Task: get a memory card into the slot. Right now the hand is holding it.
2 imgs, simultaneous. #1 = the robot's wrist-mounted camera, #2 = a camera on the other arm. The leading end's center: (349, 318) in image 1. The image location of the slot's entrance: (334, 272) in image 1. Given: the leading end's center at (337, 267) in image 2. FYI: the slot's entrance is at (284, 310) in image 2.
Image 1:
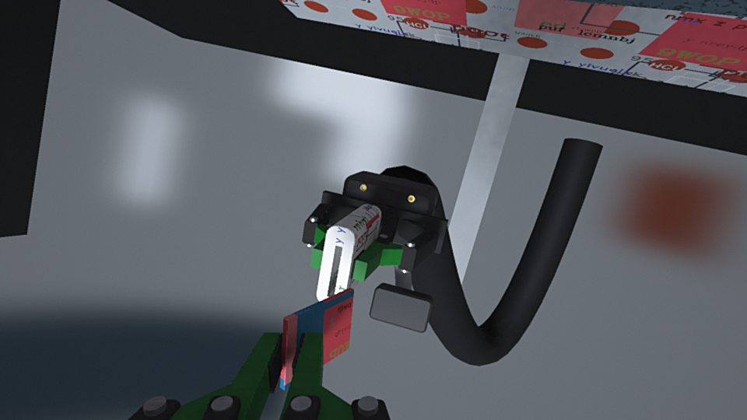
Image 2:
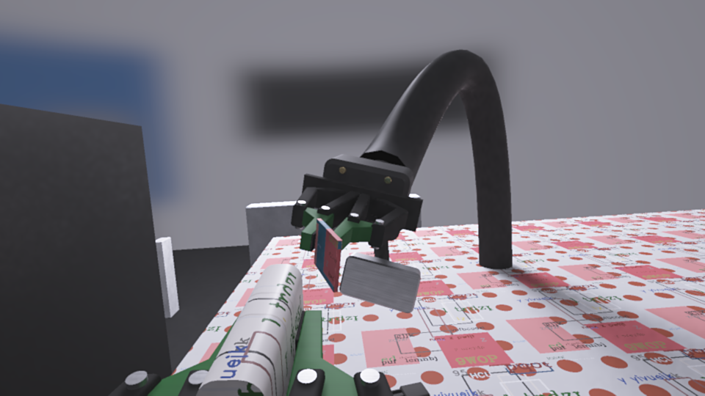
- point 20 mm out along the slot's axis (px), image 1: (318, 289)
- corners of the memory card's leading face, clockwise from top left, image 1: (350, 287), (354, 289), (349, 348), (345, 346)
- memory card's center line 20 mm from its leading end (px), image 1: (311, 339)
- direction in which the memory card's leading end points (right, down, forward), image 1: [0.58, -0.12, 0.81]
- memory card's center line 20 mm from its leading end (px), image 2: (324, 249)
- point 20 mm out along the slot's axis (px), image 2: (293, 283)
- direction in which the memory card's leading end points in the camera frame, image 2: [0.37, 0.24, -0.90]
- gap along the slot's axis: 30.4 mm
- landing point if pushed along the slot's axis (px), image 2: (334, 305)
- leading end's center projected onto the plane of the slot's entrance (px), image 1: (370, 286)
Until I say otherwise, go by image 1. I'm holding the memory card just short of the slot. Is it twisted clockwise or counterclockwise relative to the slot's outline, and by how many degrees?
Counterclockwise, 6 degrees.
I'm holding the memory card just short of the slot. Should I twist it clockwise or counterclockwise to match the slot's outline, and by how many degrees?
Clockwise, 6 degrees.
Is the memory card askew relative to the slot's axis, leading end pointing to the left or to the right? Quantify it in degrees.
21 degrees right
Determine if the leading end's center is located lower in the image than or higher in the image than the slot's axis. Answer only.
lower
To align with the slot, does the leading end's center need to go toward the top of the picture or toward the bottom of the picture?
up
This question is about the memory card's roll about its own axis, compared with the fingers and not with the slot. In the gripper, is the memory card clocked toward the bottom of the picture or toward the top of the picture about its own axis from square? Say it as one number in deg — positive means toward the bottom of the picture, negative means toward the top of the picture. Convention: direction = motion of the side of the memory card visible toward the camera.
+6
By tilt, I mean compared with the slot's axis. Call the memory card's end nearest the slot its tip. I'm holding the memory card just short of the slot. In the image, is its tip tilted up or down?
Down
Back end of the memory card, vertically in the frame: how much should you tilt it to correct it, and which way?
3°, down
